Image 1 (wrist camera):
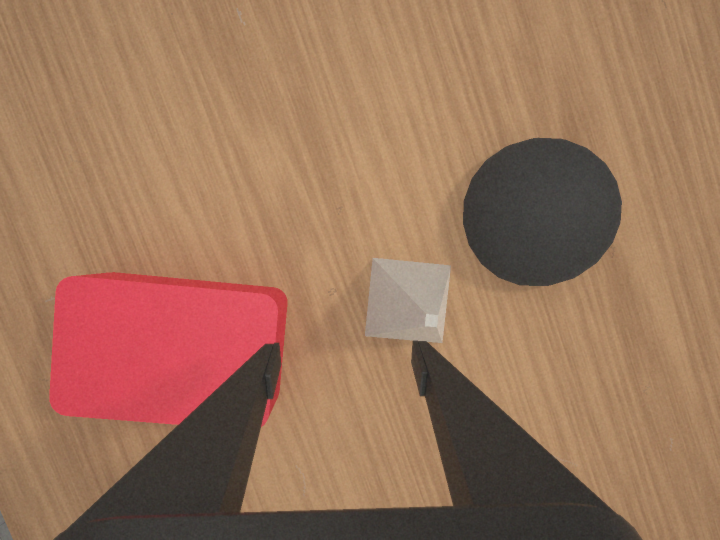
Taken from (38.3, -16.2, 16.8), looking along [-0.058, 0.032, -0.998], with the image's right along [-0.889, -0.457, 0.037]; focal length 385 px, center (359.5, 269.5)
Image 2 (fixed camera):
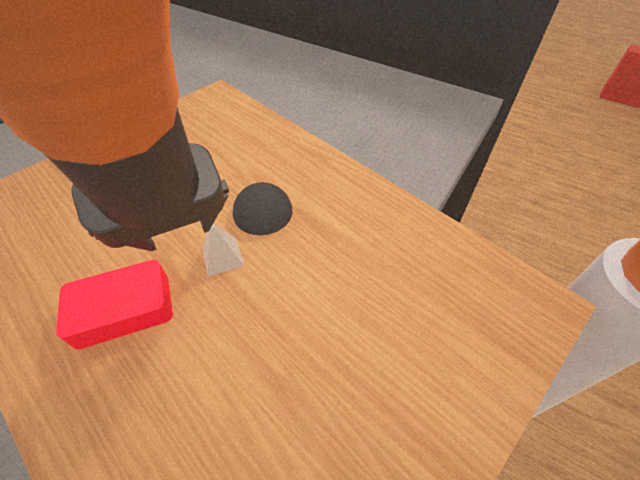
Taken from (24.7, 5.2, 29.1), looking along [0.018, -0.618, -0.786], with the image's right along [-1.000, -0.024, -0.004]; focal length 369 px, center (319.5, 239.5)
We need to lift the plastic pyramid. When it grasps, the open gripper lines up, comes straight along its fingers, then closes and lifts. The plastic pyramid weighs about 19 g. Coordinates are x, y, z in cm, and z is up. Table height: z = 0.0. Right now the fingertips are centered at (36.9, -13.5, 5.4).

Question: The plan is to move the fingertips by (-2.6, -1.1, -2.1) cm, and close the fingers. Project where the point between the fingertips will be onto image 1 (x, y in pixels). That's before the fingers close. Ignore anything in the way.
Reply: (425, 340)

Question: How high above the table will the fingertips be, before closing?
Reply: 3.3 cm

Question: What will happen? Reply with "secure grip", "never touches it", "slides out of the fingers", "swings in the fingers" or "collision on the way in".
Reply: slides out of the fingers

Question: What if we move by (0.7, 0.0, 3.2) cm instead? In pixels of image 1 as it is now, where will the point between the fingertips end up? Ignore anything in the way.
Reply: (316, 376)

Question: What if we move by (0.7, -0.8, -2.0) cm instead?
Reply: (338, 306)
